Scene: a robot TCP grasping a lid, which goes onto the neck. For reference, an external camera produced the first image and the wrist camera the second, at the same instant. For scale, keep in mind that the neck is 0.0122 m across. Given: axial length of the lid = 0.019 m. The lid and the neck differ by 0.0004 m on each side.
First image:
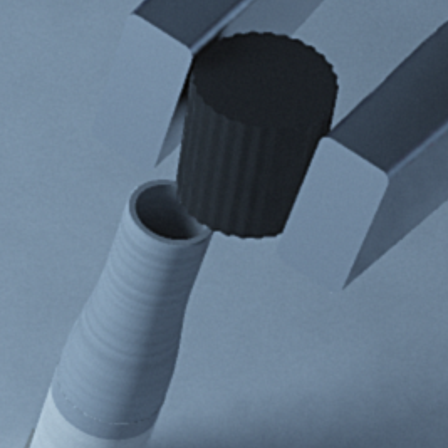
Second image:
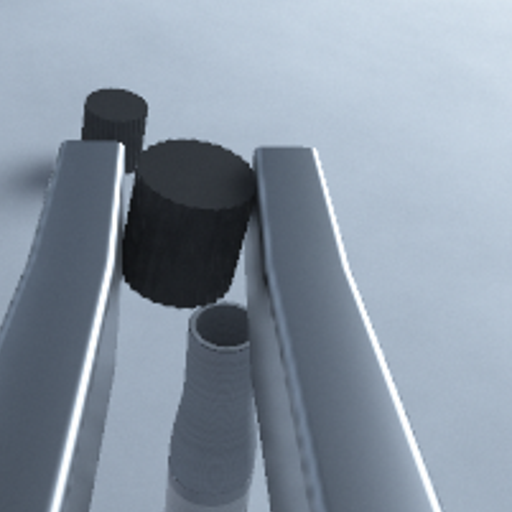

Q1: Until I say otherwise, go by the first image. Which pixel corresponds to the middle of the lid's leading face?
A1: (246, 189)
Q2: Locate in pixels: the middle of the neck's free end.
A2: (171, 212)
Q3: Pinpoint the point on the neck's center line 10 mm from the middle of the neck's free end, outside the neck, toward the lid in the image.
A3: (190, 160)
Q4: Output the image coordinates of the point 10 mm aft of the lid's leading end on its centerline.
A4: (256, 132)
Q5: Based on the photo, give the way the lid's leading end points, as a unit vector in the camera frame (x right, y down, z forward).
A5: [0.00, 0.66, 0.75]
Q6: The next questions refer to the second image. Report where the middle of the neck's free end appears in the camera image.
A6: (225, 325)
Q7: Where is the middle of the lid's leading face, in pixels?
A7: (175, 270)
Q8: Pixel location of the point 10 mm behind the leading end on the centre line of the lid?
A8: (187, 220)
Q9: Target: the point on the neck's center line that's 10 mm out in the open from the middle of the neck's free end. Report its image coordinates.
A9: (230, 280)
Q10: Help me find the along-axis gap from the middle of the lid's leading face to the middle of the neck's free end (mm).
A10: 11 mm
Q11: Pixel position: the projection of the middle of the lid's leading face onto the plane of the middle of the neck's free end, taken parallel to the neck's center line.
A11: (172, 322)
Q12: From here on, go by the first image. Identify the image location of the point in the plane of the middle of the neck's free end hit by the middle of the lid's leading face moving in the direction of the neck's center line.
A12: (223, 248)
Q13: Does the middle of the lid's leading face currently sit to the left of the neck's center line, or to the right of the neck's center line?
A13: right
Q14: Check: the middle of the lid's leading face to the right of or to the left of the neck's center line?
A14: right
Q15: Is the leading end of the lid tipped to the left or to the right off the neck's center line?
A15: right
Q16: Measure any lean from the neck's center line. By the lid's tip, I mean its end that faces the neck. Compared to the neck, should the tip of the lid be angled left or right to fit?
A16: Left.
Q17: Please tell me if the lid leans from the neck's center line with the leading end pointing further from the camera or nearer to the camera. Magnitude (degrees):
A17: 0°
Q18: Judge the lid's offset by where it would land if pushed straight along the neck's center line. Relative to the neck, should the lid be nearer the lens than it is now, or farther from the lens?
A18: Farther
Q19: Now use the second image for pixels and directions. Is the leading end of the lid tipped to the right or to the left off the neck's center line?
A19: left
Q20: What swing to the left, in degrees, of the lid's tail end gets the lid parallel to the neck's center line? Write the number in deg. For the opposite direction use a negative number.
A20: 8
